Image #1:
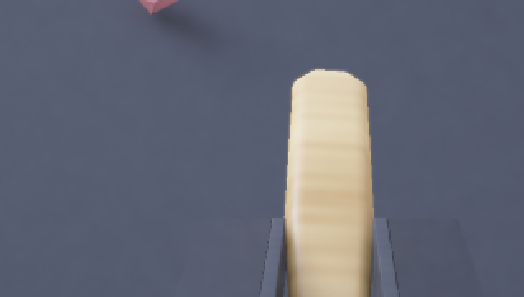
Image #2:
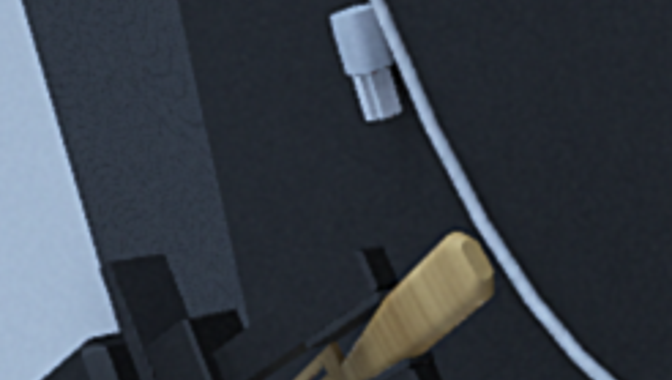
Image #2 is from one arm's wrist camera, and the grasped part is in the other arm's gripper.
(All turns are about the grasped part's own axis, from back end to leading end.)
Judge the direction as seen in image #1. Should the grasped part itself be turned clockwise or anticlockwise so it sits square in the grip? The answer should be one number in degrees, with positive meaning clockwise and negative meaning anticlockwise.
-4
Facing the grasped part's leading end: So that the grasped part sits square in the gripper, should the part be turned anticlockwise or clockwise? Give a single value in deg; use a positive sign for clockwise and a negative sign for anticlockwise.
4
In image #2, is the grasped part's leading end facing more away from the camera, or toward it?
toward
